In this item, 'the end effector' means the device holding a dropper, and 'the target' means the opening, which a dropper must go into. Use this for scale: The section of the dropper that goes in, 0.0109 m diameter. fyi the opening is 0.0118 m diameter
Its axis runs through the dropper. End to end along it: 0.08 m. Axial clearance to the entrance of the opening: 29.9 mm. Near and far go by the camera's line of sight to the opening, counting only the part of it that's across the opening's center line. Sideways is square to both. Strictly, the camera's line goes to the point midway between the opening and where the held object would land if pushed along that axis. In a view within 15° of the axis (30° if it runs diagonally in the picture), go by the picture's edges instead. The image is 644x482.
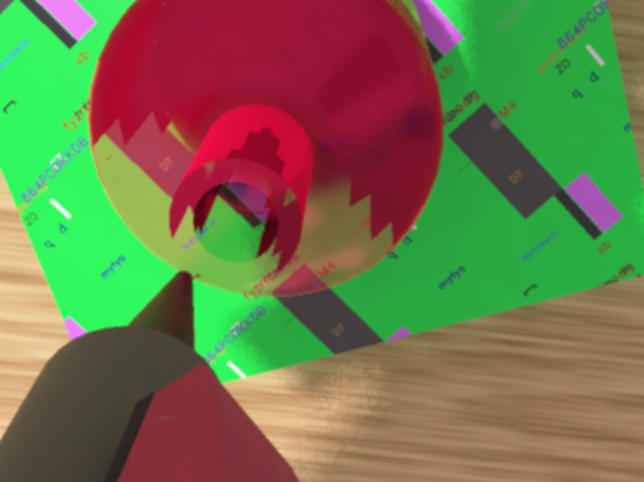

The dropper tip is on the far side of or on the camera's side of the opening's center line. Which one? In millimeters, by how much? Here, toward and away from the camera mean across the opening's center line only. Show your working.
Tip at (183, 279), opening at (235, 222)
Gap along the axis ≈ 29.9 mm
Pushed straight in, it lands at (216, 201)
Its miss has a component of 13.4 px towards the camera
Scale that way ≈ 6.85 px/mm
Offset = 13.4 / 6.85 = 2.0 mm
Answer: camera's side, 2.0 mm

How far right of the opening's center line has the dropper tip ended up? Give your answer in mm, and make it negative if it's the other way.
-3.5

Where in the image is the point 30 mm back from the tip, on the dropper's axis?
(138, 396)

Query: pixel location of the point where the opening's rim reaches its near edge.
(250, 185)

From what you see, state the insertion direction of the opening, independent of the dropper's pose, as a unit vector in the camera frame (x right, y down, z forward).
[-0.03, -0.36, 0.93]

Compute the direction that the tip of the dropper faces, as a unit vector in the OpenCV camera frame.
[-0.05, -0.35, 0.94]

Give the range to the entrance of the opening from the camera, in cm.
15.9 cm
